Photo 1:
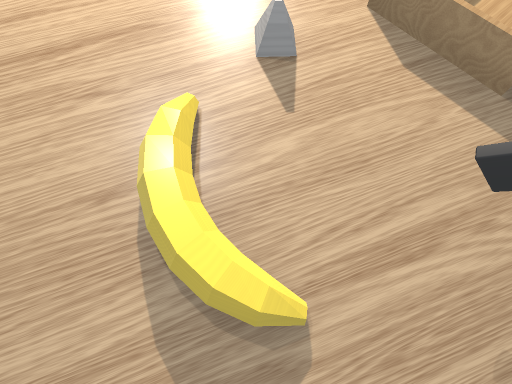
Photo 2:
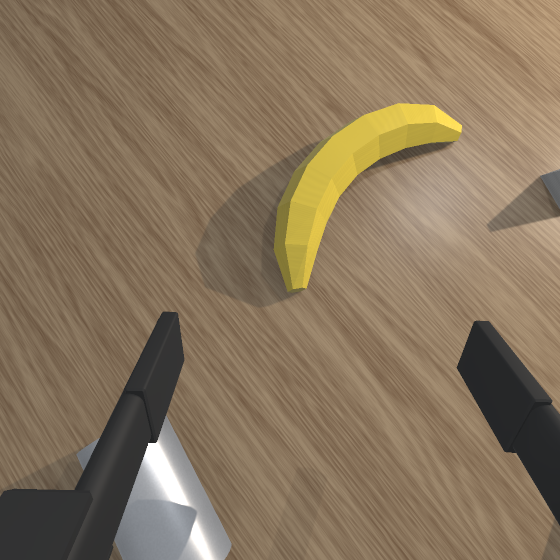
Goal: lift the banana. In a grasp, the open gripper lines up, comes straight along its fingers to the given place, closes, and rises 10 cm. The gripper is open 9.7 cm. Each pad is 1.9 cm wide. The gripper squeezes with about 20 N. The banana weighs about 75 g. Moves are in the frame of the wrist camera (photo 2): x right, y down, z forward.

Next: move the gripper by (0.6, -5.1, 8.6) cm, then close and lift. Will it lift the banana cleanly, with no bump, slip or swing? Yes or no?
Yes
